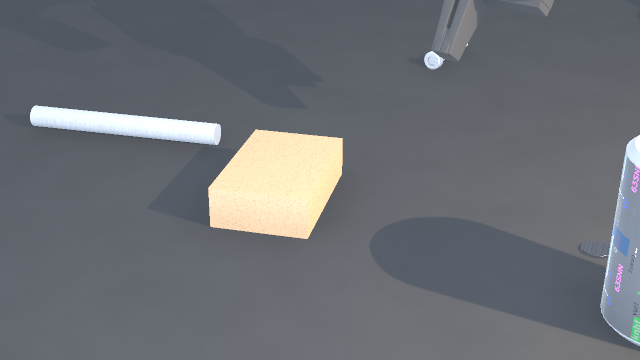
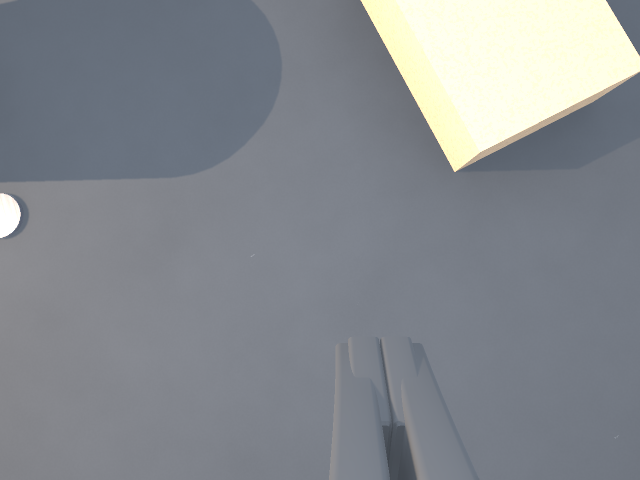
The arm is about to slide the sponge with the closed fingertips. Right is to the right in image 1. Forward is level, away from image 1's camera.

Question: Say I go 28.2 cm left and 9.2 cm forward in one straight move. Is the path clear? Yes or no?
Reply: Yes
